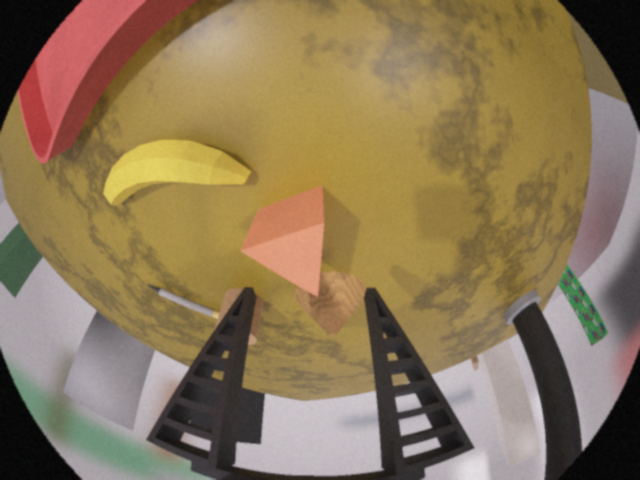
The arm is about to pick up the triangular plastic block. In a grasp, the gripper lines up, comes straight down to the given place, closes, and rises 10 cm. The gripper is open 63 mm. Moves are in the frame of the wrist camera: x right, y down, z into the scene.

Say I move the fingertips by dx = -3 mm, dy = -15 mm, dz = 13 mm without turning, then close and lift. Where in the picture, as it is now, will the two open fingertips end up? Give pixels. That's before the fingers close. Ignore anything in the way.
(255, 263) and (356, 263)

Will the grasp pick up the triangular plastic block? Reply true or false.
true

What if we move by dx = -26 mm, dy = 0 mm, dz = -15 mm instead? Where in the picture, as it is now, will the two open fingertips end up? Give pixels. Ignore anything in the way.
(203, 295) and (319, 301)

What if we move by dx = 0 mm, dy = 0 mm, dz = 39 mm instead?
(270, 280) and (354, 280)
